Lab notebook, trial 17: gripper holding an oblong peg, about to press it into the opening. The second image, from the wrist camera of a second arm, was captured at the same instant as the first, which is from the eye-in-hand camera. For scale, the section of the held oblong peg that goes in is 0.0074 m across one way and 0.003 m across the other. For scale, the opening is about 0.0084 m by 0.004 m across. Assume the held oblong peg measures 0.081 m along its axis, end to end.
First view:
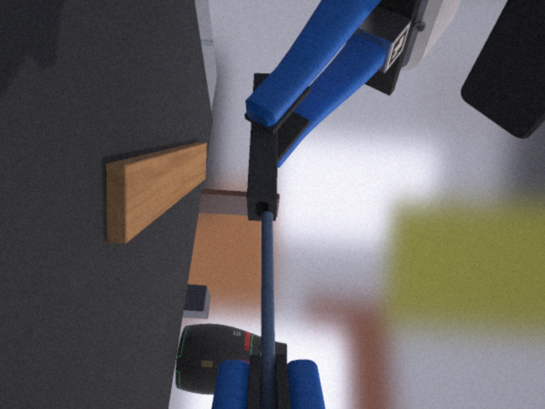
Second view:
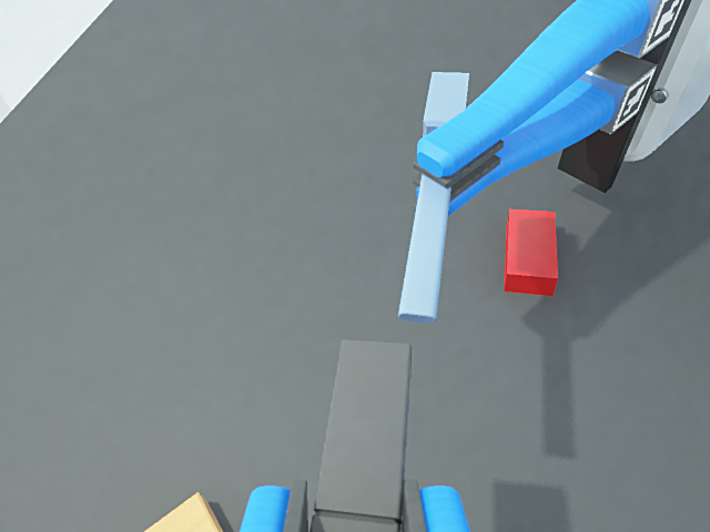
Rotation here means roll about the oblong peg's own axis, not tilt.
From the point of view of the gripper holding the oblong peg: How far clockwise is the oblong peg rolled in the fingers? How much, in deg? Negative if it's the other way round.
0
